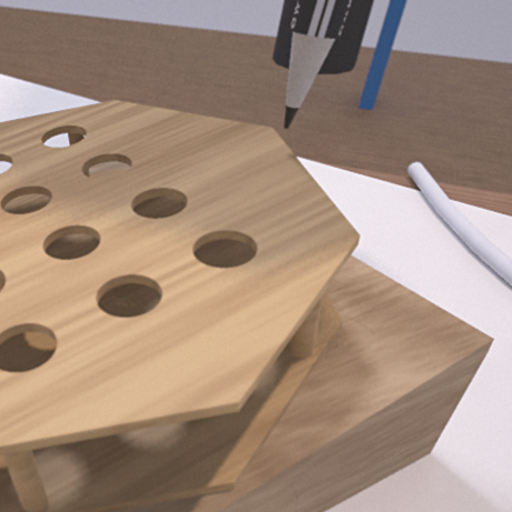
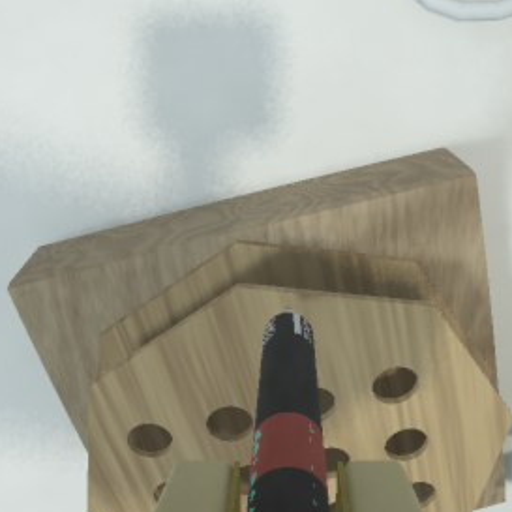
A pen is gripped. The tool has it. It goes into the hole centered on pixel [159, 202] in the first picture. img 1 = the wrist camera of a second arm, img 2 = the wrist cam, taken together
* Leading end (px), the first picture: [286, 128]
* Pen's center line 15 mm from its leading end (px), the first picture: [305, 62]
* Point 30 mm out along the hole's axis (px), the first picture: [151, 73]
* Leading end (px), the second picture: [288, 309]
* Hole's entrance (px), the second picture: [312, 405]
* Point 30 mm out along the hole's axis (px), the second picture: [325, 482]
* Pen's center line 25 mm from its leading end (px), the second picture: [288, 342]
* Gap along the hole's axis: 6 mm
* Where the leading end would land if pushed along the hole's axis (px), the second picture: [286, 297]
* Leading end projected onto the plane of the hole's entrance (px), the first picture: [284, 149]
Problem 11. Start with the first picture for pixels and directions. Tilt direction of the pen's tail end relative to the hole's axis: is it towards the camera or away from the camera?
Away
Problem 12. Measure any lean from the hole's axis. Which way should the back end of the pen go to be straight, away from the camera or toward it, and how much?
Toward the camera, 12 degrees.
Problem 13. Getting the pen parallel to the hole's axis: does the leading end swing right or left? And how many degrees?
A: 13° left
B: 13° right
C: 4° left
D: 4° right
B
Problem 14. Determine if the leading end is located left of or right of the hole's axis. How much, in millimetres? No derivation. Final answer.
29 mm right
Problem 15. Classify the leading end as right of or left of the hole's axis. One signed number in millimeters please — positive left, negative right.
-29
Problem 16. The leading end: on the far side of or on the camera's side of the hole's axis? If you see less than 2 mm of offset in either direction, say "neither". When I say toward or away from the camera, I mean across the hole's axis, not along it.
Far side
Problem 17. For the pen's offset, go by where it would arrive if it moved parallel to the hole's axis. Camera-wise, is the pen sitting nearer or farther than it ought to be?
farther
